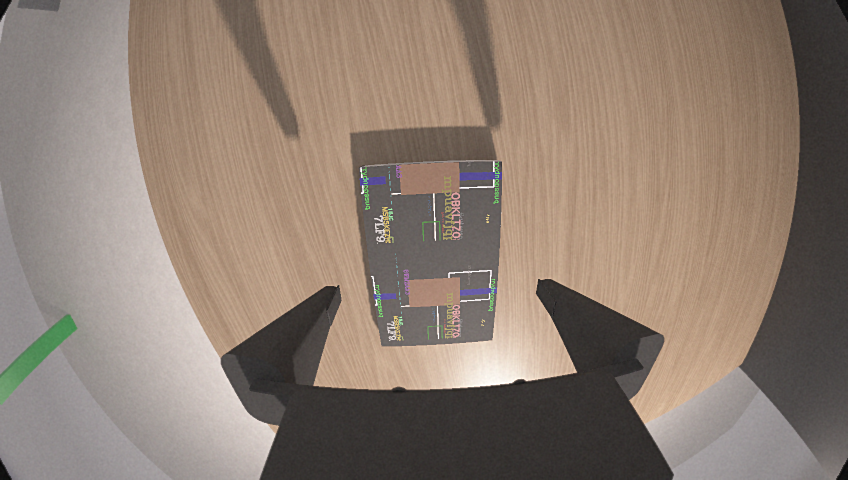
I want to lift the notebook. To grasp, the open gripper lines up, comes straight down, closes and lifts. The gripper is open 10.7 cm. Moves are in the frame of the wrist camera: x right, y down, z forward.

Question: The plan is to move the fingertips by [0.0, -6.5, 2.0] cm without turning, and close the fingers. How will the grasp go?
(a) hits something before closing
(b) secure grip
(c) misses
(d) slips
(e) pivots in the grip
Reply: b

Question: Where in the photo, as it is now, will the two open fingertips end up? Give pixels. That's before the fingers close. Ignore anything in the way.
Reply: [350, 179] and [524, 176]

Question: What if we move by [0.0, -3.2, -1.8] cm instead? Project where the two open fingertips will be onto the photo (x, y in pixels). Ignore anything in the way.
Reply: [329, 231] and [550, 226]

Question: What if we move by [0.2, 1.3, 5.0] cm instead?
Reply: [363, 298] and [514, 293]

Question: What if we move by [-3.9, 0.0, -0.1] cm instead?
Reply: [275, 289] and [467, 288]

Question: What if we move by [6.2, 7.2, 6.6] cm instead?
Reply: [445, 366] and [569, 353]

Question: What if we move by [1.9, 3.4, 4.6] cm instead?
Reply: [386, 328] and [535, 321]

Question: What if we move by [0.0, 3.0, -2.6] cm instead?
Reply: [329, 364] and [551, 354]

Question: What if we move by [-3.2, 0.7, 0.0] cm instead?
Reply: [288, 301] and [480, 300]
